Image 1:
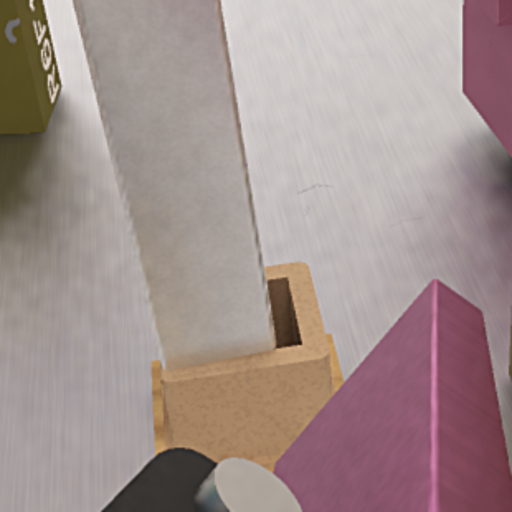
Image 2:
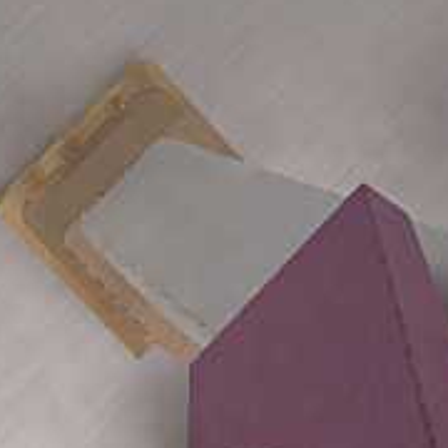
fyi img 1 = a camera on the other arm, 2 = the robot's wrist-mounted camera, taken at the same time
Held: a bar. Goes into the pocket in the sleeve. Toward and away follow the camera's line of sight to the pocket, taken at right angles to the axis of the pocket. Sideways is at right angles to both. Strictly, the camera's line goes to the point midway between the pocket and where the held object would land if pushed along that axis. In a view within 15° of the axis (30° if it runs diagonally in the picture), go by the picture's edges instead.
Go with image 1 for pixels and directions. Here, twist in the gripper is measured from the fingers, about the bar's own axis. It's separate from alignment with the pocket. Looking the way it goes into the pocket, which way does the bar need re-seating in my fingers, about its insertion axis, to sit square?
Counterclockwise
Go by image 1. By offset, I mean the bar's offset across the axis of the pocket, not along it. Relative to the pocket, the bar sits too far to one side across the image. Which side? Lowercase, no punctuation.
left
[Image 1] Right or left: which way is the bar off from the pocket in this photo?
It's off to the left.
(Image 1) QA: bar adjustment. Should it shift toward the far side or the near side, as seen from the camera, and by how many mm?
Far side, 1.5 mm
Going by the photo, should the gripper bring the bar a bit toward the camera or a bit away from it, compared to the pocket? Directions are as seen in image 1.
A bit away from the camera, 1.5 mm.
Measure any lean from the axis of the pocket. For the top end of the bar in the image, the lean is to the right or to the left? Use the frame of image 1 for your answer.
left
